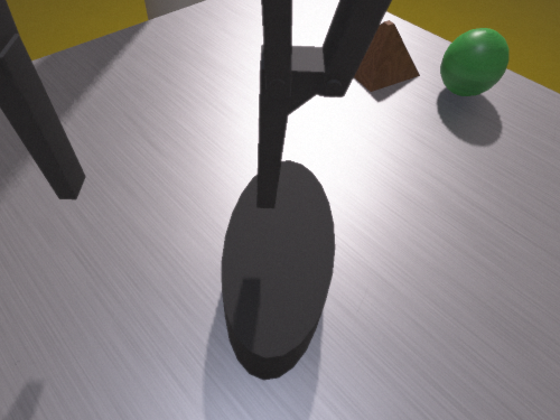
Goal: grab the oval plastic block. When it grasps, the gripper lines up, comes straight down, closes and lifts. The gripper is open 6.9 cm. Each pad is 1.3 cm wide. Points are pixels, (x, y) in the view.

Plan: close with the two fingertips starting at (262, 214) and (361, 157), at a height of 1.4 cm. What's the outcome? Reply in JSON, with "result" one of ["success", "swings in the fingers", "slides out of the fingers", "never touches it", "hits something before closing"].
{"result": "hits something before closing"}
